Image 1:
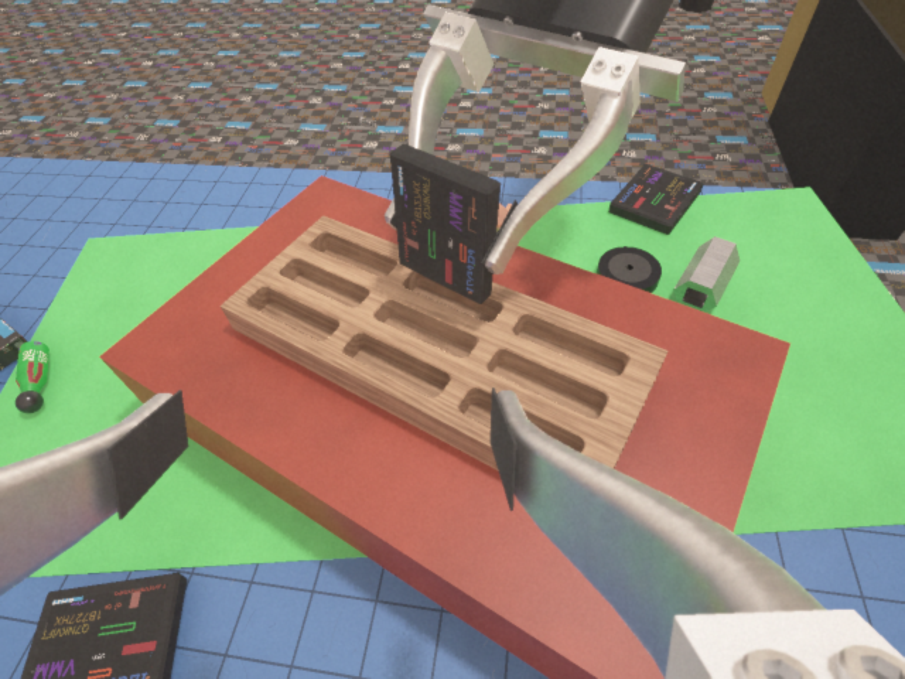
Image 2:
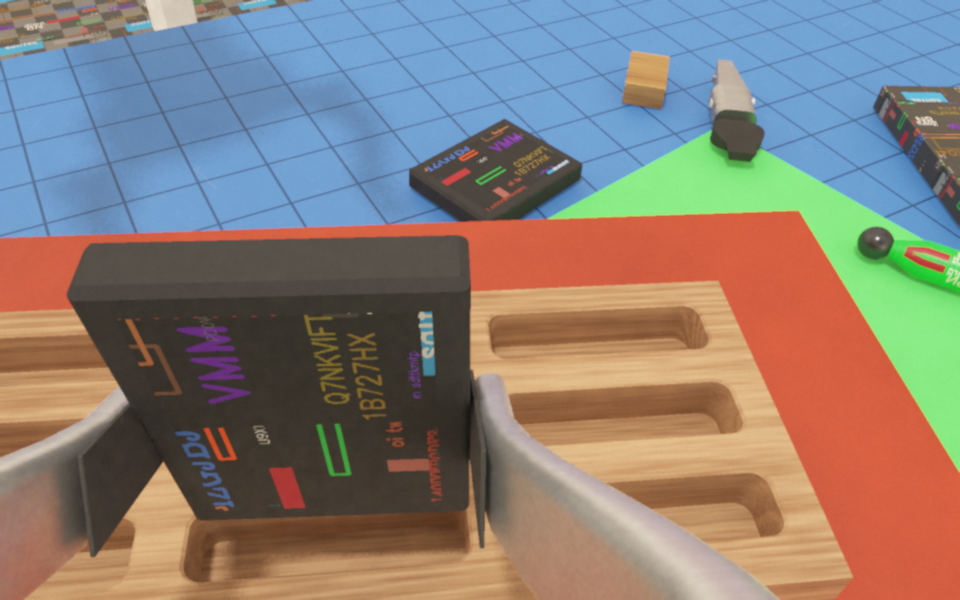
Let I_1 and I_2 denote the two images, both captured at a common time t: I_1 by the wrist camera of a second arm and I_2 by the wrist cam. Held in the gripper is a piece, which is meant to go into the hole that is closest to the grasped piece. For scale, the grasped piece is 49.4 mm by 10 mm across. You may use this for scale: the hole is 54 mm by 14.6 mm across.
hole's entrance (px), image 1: (451, 294)
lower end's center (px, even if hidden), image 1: (444, 279)
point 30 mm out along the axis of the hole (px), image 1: (447, 249)
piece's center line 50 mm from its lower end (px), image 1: (443, 192)
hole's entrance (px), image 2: (329, 534)
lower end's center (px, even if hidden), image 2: (335, 494)
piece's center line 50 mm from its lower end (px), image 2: (289, 323)
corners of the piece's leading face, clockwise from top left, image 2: (211, 480), (460, 472), (462, 507), (204, 517)
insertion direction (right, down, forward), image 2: [-0.05, 0.70, 0.71]
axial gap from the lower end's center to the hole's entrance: 11 mm
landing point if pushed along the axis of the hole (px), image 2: (340, 523)
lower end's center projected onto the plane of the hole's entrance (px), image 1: (445, 295)

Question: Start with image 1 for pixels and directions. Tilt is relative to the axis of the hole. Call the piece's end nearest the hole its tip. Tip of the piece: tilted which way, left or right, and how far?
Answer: 4° to the left

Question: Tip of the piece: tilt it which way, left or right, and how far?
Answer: 4° to the right

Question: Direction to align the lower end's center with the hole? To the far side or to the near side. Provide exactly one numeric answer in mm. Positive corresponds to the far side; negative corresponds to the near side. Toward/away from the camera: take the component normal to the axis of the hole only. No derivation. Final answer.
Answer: +1

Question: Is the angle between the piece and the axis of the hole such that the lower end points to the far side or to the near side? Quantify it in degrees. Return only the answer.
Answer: near side, 1°

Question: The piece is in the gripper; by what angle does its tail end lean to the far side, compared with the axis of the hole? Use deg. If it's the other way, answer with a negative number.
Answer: +1

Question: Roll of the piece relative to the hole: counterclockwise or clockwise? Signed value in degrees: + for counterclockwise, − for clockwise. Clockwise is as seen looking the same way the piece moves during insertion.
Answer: -3

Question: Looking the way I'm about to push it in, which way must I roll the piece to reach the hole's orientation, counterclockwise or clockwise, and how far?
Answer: Counterclockwise, 3°.

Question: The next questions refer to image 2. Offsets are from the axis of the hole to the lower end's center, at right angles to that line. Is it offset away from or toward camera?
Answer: Away

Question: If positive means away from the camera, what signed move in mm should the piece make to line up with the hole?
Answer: -2 mm
